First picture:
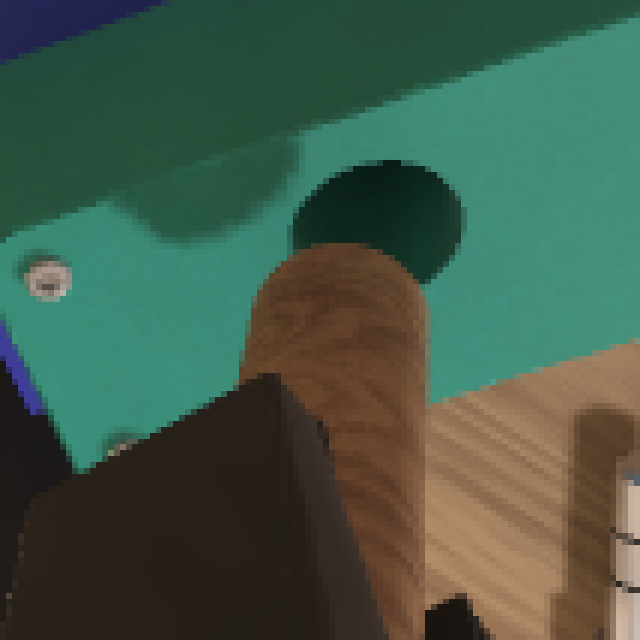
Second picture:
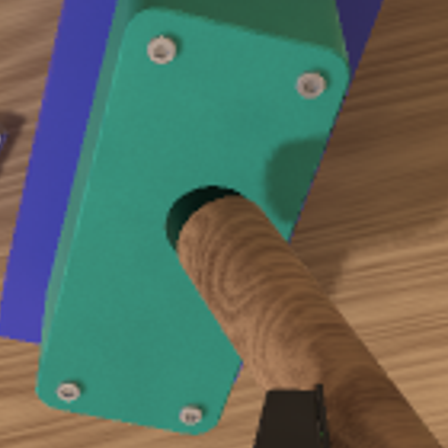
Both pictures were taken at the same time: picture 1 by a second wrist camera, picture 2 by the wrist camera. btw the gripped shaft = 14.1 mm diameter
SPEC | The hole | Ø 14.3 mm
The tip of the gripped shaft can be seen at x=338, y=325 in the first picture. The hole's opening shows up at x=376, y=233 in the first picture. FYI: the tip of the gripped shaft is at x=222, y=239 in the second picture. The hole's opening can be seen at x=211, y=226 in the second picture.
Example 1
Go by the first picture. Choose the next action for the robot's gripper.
Swing the gripped shaft's tail end 6 degrees right and 19 degrees away from the camera, pivoting on its tip. Move the gripped shaft 5 mm right. Then push it straight in.
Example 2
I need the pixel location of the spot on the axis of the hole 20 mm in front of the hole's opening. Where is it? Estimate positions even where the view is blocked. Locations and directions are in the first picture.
x=416, y=381
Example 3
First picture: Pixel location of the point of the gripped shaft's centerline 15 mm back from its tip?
x=330, y=394
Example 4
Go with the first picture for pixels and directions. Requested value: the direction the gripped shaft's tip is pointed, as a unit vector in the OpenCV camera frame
[0.23, -0.44, 0.87]
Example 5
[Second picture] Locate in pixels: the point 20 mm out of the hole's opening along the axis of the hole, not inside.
x=215, y=305
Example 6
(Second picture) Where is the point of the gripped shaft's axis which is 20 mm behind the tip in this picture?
x=277, y=318
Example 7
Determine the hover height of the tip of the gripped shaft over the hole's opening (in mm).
10
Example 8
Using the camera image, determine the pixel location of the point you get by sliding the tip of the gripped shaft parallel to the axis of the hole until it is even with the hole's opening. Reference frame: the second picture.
x=220, y=200
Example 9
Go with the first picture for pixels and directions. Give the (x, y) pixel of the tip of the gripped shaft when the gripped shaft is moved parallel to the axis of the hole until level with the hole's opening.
x=320, y=251
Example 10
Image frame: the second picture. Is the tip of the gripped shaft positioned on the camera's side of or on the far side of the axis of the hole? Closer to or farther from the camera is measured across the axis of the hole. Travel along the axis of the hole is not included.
camera's side
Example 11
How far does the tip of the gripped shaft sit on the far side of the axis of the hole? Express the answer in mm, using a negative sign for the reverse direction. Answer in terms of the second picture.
-5
